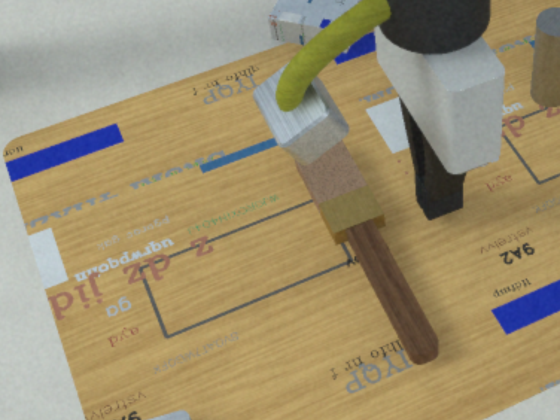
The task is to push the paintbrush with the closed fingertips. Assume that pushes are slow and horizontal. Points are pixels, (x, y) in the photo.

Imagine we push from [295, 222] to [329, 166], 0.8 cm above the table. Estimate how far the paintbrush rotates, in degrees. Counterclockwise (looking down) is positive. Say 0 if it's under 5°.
-17
